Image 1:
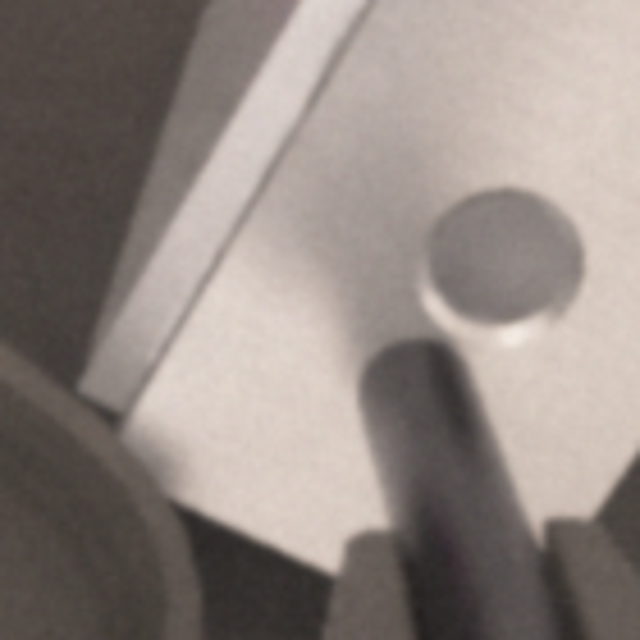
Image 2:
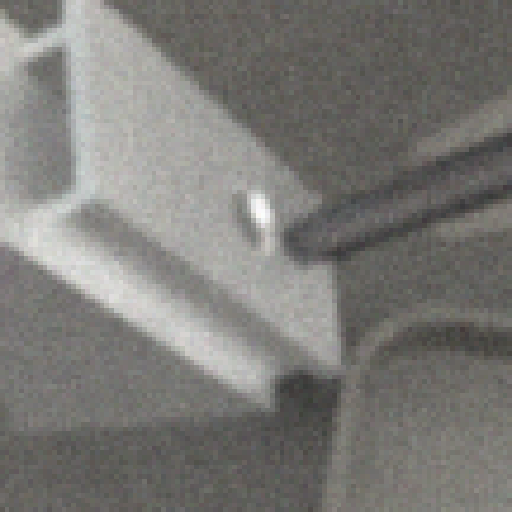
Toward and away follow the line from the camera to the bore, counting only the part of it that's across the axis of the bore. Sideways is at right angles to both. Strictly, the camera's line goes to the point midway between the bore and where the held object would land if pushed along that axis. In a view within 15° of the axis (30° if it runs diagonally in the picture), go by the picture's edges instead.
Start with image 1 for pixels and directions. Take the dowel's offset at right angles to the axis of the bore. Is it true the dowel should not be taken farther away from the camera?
Yes

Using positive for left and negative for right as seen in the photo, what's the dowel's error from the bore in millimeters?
+9 mm

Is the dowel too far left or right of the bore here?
left
